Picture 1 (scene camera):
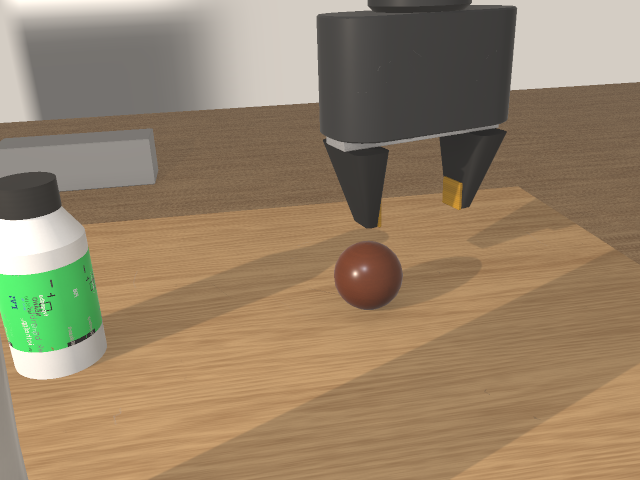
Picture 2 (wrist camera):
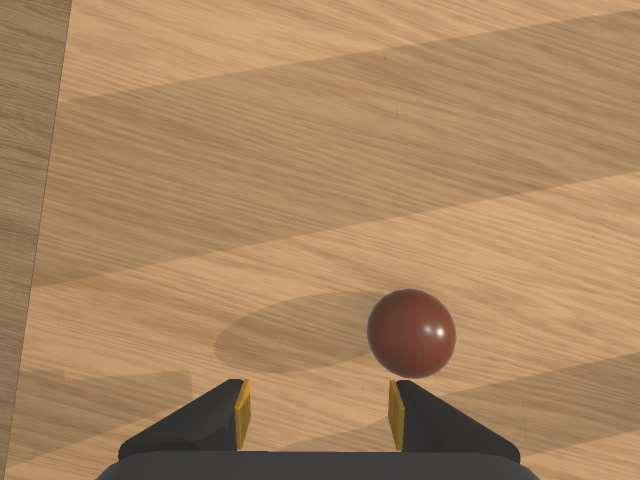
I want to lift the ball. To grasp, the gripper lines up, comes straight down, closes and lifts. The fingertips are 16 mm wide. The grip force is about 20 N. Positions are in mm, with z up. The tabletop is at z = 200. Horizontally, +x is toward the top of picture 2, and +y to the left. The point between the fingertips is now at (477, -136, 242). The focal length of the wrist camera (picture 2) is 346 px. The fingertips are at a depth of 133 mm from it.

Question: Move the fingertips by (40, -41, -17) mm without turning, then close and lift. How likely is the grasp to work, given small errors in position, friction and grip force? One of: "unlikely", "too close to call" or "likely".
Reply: unlikely

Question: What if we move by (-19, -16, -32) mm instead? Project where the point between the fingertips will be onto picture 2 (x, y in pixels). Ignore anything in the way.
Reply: (351, 391)

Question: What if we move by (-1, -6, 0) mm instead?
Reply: (334, 400)

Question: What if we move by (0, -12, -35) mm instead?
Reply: (344, 352)
